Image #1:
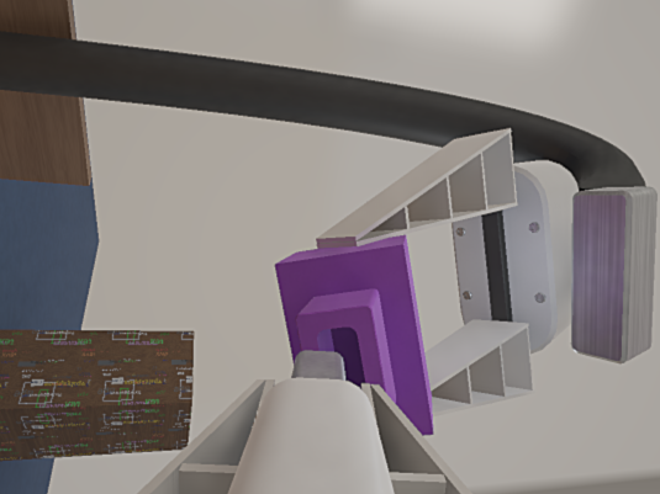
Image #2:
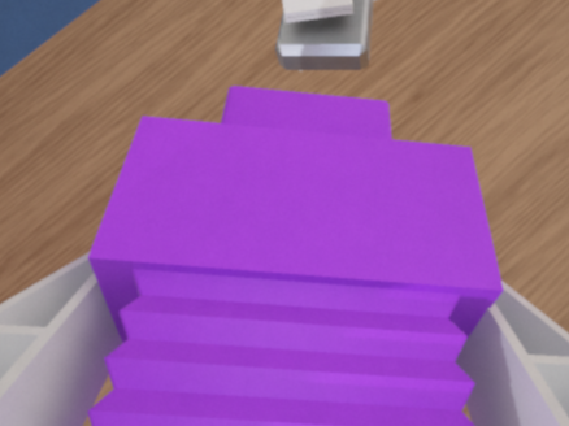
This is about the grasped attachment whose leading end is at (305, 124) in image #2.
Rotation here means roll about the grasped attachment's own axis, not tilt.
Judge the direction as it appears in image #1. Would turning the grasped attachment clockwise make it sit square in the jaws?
yes

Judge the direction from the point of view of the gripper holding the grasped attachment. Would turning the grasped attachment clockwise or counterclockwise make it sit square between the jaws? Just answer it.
counterclockwise

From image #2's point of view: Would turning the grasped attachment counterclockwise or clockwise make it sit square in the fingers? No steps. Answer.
counterclockwise
